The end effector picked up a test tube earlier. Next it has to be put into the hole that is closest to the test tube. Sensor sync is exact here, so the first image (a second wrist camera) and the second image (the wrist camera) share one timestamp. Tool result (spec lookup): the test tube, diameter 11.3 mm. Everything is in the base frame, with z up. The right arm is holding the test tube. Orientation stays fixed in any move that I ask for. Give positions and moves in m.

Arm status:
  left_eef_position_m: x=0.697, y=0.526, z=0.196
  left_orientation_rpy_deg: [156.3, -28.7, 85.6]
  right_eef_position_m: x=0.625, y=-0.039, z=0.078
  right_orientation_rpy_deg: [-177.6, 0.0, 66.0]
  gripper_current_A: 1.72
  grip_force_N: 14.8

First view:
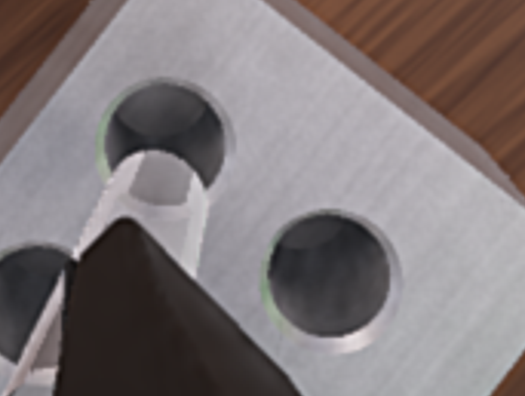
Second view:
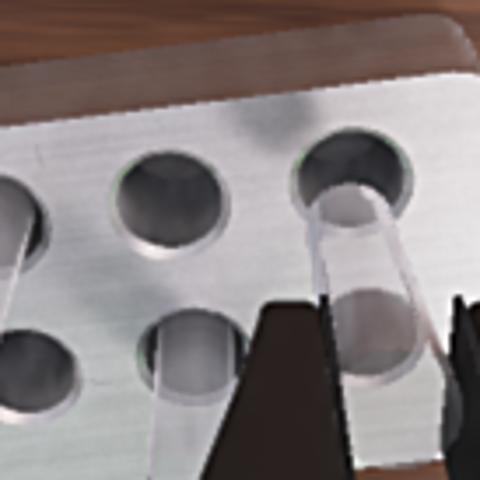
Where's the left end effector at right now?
x=0.697, y=0.526, z=0.196
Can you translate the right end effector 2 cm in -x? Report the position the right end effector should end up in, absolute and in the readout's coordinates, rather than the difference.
x=0.605, y=-0.039, z=0.078
